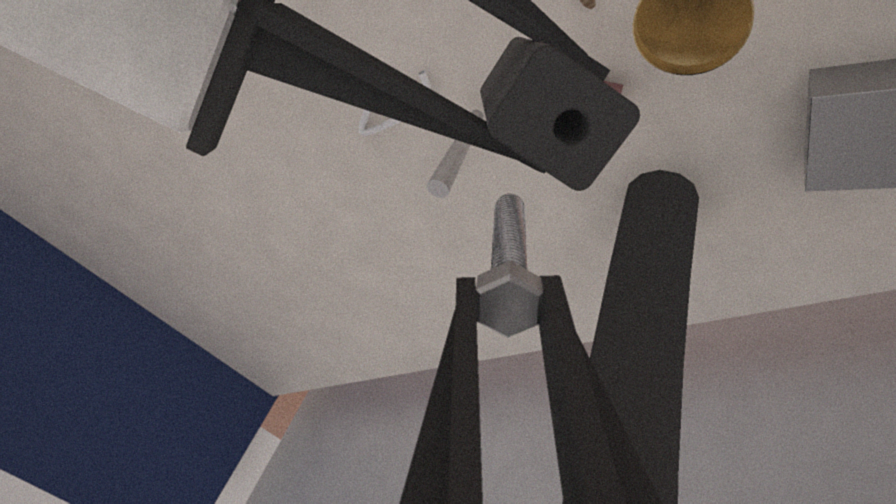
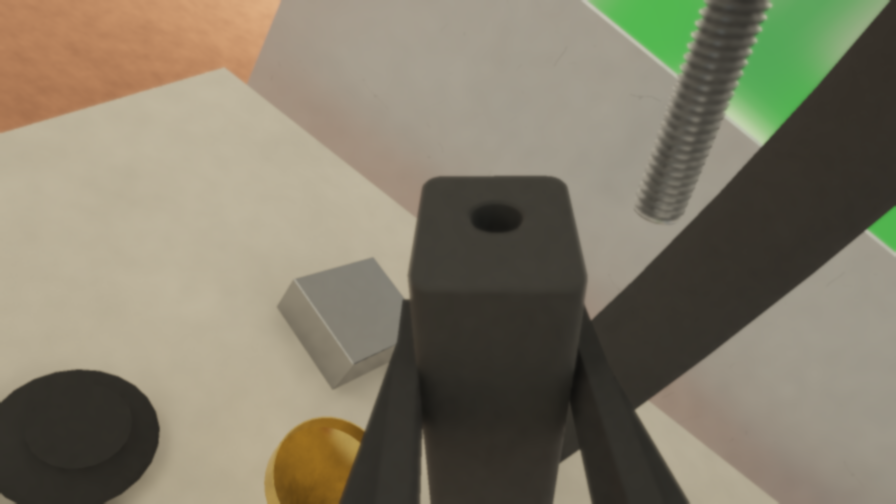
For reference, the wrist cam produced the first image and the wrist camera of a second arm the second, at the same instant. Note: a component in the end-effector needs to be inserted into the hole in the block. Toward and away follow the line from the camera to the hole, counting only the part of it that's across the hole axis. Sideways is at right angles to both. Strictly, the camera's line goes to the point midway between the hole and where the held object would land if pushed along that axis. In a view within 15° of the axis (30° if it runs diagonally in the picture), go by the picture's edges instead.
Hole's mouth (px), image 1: (571, 127)
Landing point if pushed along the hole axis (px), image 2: (654, 221)
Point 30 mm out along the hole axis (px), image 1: (596, 152)

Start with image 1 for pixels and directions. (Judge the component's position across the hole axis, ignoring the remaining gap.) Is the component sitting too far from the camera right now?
Yes

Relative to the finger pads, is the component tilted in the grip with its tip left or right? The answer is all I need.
Right
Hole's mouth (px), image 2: (496, 215)
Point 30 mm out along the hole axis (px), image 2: (500, 28)
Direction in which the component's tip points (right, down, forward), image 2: [-0.09, 0.78, 0.62]

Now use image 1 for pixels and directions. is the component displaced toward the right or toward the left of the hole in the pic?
toward the left

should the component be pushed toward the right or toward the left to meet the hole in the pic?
toward the right

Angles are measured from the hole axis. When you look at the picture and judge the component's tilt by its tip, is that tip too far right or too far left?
The tip is too far right.

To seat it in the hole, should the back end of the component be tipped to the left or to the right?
right
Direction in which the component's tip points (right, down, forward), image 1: [0.09, -0.47, 0.88]
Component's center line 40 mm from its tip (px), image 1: (508, 284)
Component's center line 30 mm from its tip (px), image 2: (732, 15)

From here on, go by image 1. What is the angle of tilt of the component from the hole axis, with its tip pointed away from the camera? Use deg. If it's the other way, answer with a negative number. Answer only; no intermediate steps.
-3
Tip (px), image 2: (656, 211)
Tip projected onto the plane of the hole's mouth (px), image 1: (509, 204)
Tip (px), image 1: (509, 206)
